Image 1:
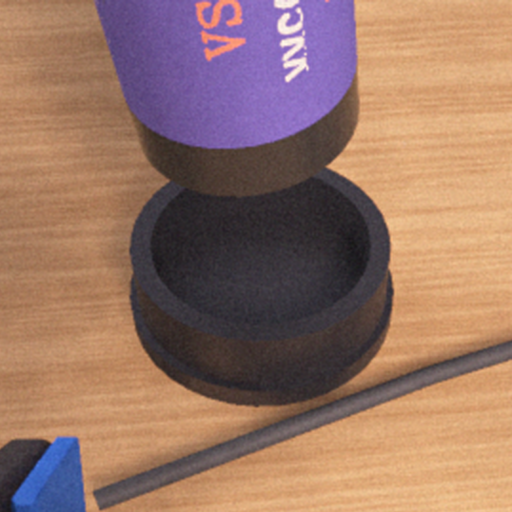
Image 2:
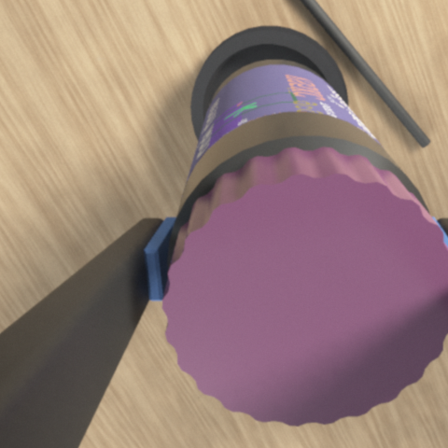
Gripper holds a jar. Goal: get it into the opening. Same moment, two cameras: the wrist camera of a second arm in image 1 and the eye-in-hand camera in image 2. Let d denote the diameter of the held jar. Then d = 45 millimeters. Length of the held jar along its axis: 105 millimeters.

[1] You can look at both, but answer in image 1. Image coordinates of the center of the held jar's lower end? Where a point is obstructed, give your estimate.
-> [249, 121]
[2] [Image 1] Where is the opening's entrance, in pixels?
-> [261, 241]
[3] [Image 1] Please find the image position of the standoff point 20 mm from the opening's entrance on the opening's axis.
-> [259, 174]
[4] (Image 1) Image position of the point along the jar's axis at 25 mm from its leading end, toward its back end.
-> [229, 12]
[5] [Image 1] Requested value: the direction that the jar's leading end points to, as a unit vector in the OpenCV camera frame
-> [0.07, 0.49, 0.87]
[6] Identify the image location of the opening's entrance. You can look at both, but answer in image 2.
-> [268, 113]
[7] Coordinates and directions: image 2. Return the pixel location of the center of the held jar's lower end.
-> [275, 130]
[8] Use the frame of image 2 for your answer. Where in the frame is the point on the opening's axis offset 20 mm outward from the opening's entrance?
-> [265, 121]
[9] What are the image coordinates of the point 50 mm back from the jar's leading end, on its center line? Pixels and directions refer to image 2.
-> [286, 183]
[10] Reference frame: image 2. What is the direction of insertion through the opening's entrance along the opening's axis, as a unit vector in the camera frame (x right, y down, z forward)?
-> [0.00, -0.34, 0.94]
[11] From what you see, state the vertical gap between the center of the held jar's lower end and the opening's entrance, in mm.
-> 36.9 mm
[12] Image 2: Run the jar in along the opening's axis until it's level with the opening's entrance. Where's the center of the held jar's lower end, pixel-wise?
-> [279, 114]
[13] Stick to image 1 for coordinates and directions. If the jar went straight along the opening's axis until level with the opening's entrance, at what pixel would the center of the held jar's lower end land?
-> [254, 253]
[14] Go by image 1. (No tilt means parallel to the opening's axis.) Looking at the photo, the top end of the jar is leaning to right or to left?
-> left
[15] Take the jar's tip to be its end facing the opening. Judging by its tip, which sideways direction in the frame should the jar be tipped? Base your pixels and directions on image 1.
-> Left
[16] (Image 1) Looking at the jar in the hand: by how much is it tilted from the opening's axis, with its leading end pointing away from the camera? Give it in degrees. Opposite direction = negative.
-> 4
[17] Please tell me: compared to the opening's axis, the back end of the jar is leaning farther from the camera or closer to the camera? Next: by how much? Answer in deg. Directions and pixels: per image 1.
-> closer, 4°
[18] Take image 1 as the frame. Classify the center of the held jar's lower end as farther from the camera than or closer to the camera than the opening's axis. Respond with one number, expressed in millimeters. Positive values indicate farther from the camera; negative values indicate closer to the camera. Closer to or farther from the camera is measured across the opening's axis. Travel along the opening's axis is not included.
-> -3.9
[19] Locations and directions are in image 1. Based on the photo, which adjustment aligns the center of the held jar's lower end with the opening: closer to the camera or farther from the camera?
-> farther
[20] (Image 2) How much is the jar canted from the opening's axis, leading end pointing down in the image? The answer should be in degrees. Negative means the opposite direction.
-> -5
